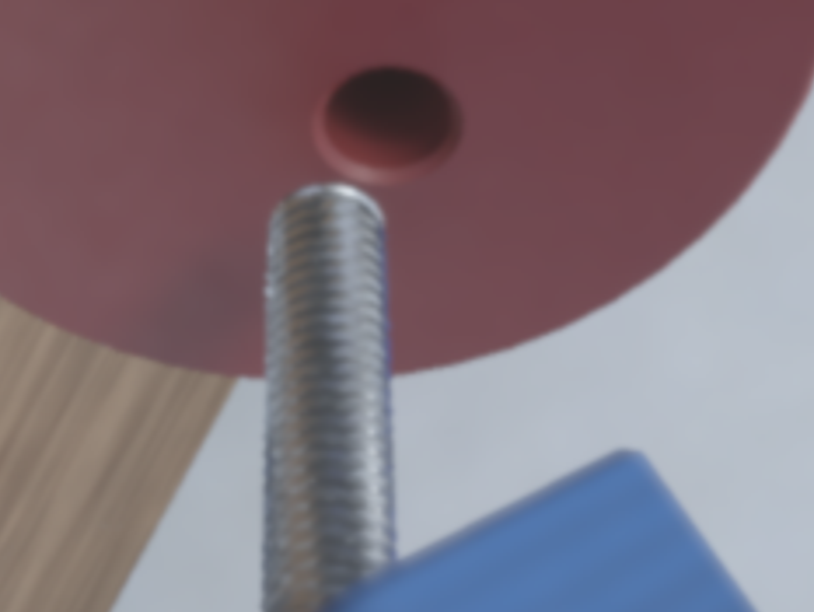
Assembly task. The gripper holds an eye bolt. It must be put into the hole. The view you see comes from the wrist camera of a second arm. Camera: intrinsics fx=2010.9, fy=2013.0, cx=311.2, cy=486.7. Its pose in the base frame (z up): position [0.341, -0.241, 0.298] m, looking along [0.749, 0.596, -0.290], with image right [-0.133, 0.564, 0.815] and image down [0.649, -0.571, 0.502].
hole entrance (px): [387, 126]
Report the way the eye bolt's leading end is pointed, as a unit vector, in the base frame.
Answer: [0.00, 0.82, -0.57]
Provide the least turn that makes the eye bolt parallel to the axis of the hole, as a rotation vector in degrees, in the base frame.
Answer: [0, 0, 0]
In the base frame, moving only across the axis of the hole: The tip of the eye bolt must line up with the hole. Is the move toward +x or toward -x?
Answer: -x
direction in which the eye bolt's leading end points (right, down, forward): [0.00, -0.76, 0.66]
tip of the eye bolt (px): [327, 224]
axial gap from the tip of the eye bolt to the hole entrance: 3 mm
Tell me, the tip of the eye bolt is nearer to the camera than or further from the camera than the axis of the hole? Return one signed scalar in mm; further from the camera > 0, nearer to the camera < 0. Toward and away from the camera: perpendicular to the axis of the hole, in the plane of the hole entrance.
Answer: 3
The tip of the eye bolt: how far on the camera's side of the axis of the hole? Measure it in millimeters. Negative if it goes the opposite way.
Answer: -3
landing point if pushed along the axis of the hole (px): [326, 180]
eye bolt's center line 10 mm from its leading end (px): [328, 395]
